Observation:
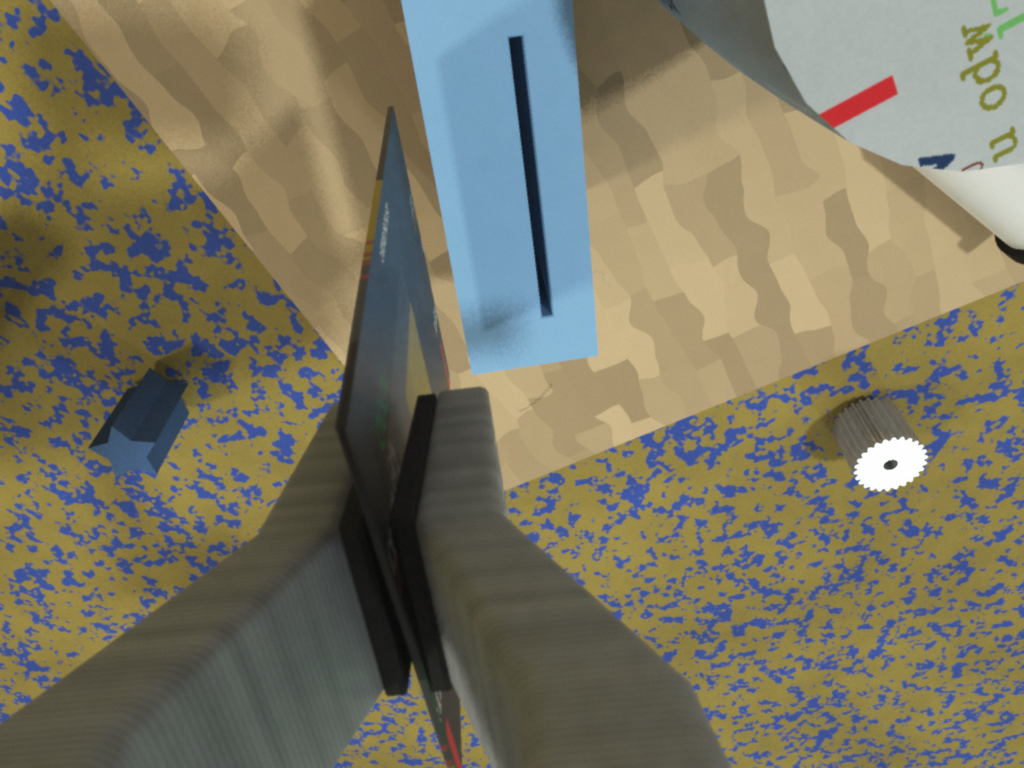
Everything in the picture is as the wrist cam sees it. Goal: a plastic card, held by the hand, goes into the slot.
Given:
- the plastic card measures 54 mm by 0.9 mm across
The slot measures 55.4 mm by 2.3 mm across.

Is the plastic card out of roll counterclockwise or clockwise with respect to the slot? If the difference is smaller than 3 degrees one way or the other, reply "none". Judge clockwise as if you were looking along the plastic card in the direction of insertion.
none

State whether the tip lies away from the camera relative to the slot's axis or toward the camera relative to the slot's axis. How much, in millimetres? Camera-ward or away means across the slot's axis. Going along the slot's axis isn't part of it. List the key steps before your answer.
Tip at (422, 254), slot at (532, 191)
Gap along the axis ≈ 9.3 mm
Pushed straight in, it lands at (422, 233)
Its miss has a component of 27.8 px away from the camera
Scale that way ≈ 4.92 px/mm
Offset = 27.8 / 4.92 = 5.7 mm
Answer: Away, 5.7 mm
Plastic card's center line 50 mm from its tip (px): (418, 418)
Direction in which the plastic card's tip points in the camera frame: [-0.08, -0.57, 0.82]
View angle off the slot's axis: 22 degrees
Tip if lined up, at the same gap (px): (538, 210)
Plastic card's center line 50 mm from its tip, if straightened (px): (419, 419)
